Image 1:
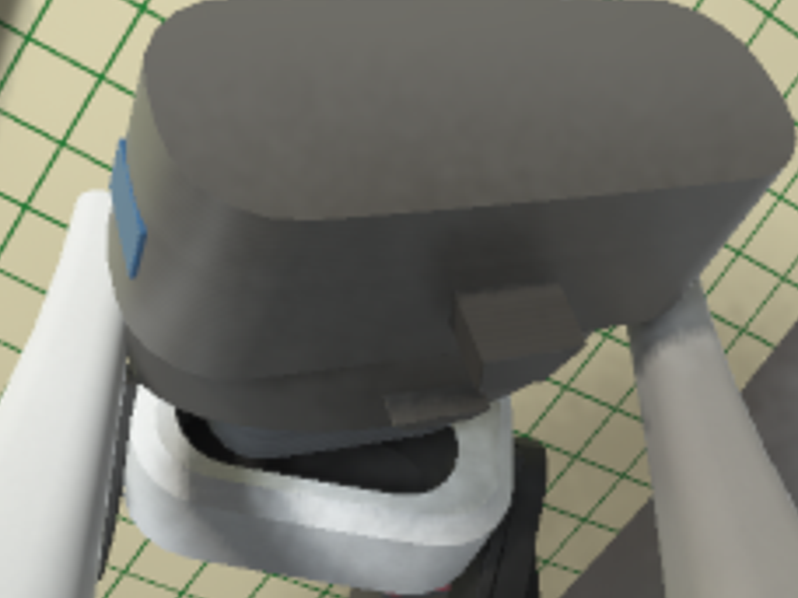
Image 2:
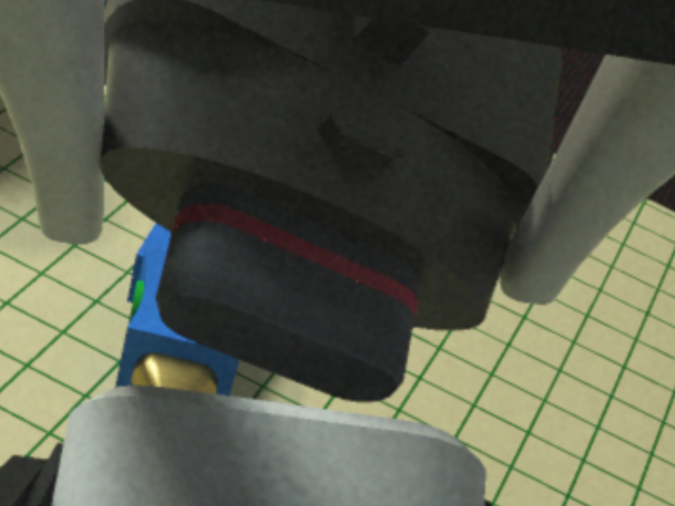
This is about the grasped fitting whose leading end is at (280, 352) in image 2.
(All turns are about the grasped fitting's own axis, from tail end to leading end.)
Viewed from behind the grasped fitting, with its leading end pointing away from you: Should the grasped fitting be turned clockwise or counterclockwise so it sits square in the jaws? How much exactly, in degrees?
18 deg clockwise

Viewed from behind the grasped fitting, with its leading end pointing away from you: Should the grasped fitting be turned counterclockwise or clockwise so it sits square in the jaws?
clockwise
